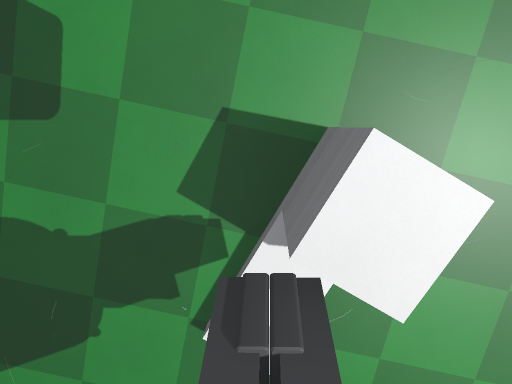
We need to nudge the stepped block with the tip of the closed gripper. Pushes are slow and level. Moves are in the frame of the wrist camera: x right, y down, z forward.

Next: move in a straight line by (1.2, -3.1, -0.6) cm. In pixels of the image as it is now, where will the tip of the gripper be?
(310, 199)

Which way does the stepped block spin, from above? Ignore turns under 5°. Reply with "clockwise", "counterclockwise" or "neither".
clockwise
